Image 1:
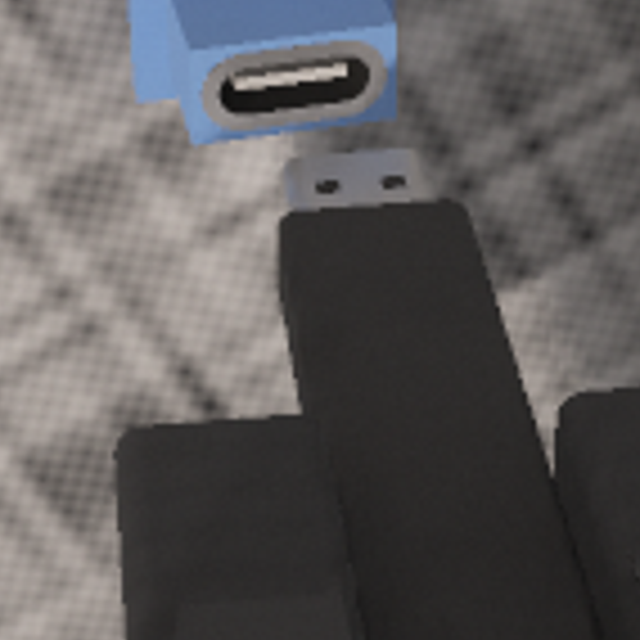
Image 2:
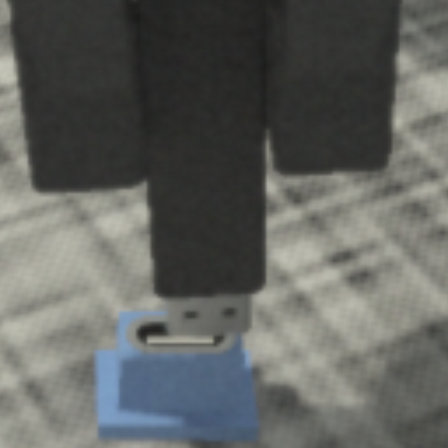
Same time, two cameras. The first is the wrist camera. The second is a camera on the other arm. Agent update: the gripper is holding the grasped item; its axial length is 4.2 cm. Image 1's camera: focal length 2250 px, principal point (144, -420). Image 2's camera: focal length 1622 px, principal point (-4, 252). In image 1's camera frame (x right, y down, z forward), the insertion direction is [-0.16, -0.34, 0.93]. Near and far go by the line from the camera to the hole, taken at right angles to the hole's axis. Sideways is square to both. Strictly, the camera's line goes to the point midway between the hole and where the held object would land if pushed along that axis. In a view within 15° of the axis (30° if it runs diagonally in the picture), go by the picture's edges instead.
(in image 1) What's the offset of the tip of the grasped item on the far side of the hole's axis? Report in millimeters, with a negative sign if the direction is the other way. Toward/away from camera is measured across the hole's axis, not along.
+3.7
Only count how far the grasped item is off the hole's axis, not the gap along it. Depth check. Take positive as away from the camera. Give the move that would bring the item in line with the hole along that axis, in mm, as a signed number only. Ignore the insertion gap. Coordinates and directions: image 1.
-3.7
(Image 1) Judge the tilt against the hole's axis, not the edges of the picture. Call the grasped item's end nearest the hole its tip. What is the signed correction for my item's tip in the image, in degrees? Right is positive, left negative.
-5.6°
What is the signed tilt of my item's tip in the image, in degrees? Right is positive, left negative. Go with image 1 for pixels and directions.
5.6°
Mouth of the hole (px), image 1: (294, 85)
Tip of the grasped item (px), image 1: (352, 168)
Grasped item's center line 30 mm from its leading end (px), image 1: (451, 568)
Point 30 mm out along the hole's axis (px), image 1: (443, 446)
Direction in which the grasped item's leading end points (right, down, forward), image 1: [-0.06, -0.35, 0.94]
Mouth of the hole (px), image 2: (180, 334)
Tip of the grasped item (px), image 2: (209, 328)
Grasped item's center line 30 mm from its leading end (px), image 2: (201, 84)
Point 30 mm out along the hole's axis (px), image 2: (204, 100)
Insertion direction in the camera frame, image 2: [0.01, 0.72, 0.70]
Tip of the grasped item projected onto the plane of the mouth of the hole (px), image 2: (206, 357)
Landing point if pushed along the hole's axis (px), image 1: (333, 125)
